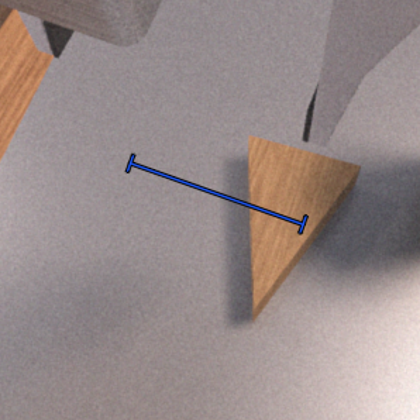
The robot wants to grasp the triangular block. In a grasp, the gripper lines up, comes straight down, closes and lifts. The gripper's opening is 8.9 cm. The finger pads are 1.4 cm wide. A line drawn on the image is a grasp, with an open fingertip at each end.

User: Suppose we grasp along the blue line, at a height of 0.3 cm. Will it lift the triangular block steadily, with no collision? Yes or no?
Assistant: No
